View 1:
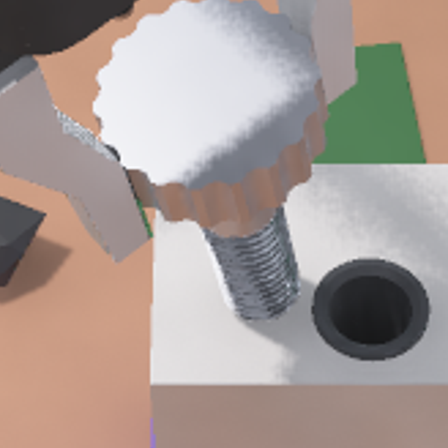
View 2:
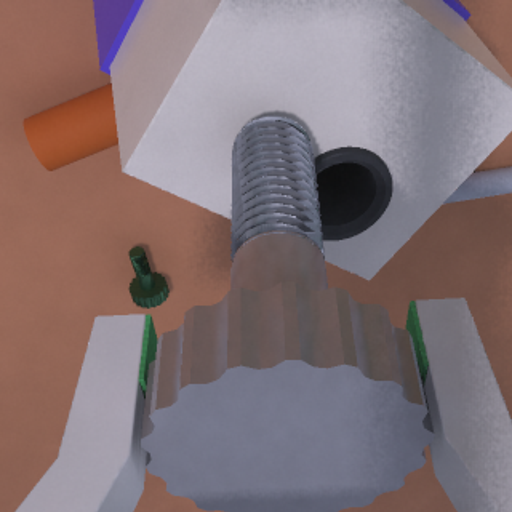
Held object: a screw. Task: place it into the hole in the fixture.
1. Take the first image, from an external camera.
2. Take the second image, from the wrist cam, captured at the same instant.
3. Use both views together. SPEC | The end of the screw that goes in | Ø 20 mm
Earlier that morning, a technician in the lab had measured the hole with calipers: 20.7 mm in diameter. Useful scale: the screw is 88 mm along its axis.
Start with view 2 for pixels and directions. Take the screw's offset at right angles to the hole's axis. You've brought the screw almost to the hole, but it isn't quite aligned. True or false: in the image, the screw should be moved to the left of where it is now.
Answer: False

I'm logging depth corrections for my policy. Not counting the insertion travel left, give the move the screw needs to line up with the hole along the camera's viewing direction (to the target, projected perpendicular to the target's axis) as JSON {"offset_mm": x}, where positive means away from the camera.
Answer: {"offset_mm": 24.5}

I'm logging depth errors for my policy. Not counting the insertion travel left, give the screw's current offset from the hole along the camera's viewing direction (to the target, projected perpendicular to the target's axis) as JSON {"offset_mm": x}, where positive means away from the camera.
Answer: {"offset_mm": -24.5}

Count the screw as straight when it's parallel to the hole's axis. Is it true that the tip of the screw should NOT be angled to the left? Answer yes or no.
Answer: no

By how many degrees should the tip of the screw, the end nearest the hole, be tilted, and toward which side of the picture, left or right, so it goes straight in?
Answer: 9.1° to the left

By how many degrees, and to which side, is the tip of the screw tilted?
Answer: 9.1° to the right

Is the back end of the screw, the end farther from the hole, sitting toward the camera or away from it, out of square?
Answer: Toward the camera

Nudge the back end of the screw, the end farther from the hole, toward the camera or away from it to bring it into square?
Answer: Away from it
